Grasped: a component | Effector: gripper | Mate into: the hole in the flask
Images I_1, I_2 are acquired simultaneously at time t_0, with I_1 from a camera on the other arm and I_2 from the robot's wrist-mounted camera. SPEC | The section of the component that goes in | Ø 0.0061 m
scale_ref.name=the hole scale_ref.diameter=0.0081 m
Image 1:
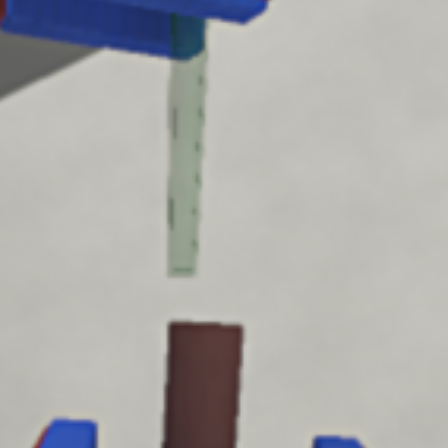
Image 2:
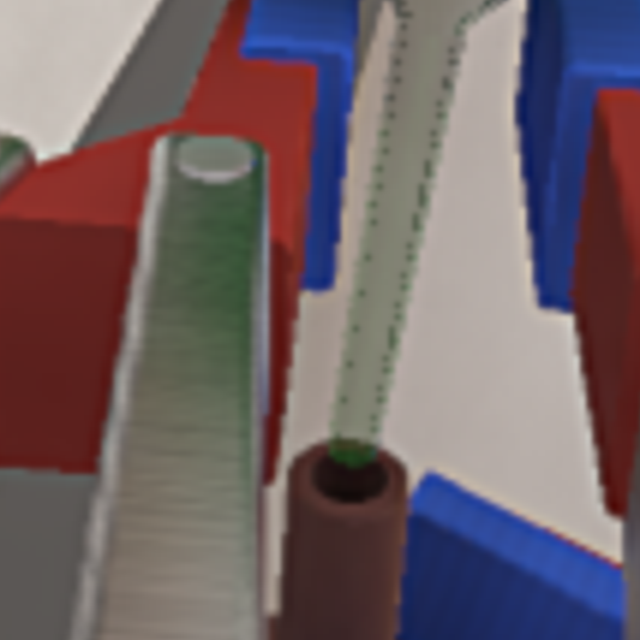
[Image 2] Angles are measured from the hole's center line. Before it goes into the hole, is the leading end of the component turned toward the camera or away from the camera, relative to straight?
away
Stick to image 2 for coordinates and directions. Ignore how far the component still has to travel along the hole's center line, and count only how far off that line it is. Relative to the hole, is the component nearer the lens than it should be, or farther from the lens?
Nearer
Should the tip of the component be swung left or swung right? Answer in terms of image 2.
It should be swung right.
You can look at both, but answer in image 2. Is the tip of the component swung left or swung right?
It's swung left.
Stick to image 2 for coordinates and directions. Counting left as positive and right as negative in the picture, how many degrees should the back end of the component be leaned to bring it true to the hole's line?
5°
